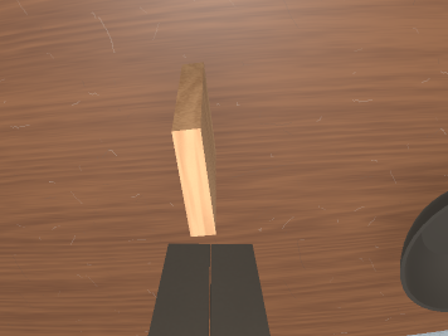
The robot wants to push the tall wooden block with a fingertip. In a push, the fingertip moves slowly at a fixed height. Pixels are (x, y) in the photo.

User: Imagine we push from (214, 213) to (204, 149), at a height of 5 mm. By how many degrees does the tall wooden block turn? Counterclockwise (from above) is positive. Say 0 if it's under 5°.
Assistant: 0
